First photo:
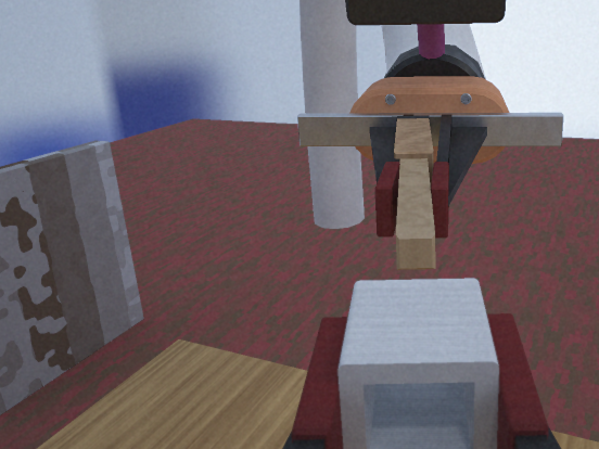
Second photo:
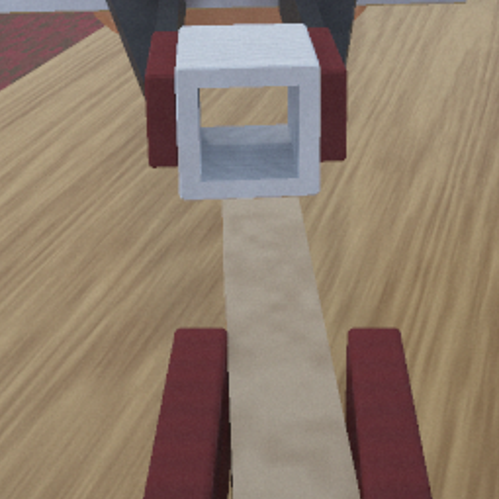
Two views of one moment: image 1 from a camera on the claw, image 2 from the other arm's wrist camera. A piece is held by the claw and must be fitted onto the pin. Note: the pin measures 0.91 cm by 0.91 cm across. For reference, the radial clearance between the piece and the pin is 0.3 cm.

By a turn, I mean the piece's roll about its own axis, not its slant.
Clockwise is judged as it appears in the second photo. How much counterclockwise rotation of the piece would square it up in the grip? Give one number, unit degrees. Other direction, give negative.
0.0

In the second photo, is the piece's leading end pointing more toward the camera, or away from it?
Toward

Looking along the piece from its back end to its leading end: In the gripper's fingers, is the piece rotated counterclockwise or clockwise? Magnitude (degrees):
0.0°
